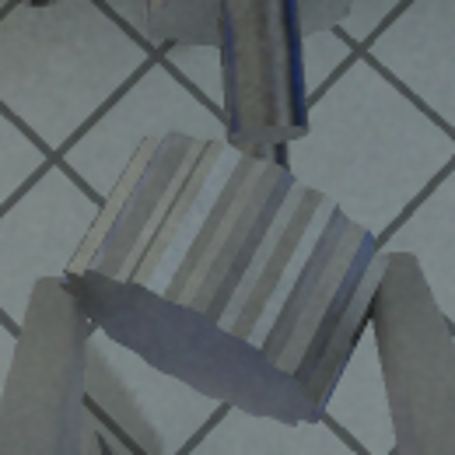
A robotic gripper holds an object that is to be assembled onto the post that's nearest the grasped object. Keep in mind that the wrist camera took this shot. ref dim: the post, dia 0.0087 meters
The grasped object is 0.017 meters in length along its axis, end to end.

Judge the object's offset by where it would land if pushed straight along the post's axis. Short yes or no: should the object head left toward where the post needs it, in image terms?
No

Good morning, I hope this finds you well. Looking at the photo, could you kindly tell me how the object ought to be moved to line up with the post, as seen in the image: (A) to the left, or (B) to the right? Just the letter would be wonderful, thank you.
B

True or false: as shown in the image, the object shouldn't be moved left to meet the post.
True

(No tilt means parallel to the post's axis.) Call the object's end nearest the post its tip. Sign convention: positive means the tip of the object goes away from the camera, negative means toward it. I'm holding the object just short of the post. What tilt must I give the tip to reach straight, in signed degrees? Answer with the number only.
-12.7

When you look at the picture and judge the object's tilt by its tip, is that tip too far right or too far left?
The tip is too far right.

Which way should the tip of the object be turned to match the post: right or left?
Left
